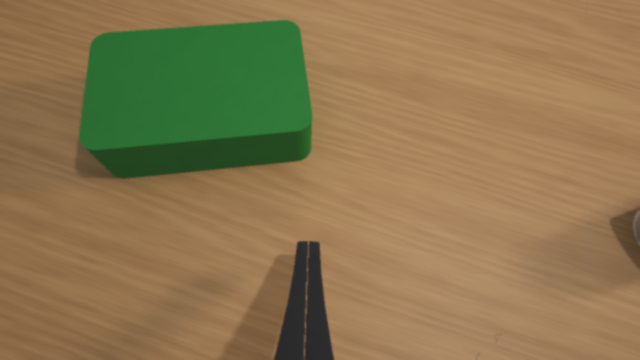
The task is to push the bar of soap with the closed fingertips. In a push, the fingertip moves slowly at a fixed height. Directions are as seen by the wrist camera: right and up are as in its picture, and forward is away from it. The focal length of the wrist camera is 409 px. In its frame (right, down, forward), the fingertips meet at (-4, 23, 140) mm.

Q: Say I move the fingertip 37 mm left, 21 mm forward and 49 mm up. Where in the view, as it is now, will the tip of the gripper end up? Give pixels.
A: (216, 113)

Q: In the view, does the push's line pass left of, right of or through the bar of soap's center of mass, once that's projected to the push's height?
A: Through it

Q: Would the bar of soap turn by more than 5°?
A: No
